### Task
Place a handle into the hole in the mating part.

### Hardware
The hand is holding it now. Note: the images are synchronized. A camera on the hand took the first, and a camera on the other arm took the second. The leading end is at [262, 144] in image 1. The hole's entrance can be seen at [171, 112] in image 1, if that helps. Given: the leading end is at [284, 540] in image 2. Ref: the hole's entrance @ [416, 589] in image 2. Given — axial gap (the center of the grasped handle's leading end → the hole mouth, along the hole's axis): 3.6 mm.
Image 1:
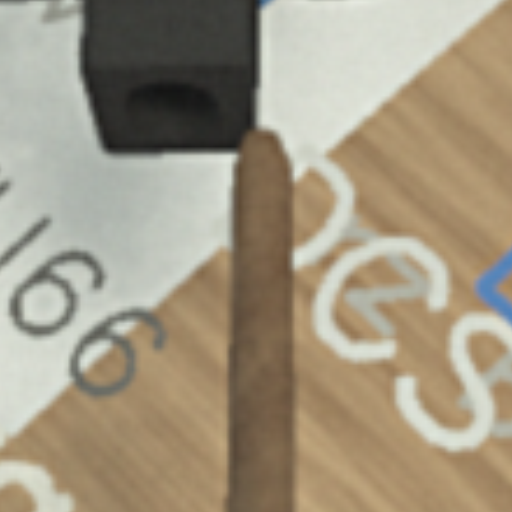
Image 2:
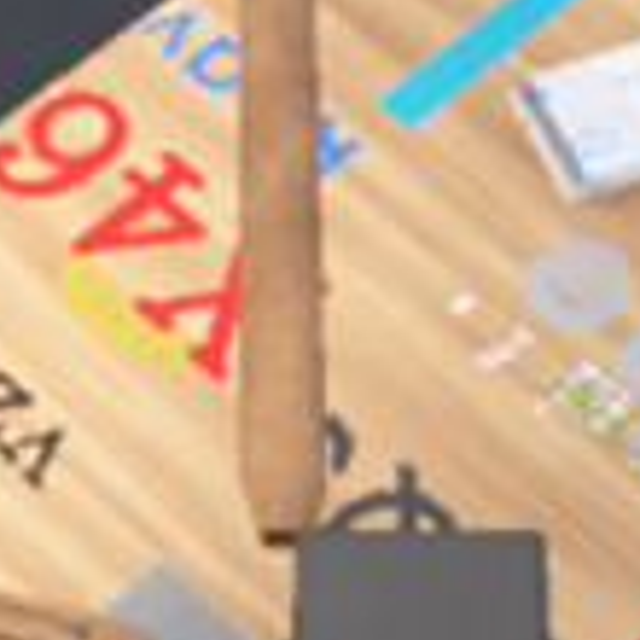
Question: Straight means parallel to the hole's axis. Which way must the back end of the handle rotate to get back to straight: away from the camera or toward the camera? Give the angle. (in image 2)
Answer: Away from the camera, 9.2°
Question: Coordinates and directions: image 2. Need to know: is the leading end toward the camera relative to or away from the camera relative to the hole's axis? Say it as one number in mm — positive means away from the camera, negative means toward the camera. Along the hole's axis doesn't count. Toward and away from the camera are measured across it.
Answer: -0.1
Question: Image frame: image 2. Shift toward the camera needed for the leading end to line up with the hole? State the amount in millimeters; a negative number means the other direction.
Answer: -0.1
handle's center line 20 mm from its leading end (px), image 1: [261, 324]
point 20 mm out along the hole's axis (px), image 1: [163, 303]
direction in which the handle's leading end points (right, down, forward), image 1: [0.02, -0.94, 0.33]
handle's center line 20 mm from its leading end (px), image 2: [280, 265]
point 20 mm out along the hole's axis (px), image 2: [411, 329]
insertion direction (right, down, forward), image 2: [0.00, 0.87, -0.49]
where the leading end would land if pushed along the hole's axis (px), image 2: [284, 588]
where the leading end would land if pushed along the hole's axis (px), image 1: [262, 111]
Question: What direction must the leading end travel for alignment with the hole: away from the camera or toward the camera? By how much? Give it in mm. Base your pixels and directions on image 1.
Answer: away, 0.7 mm
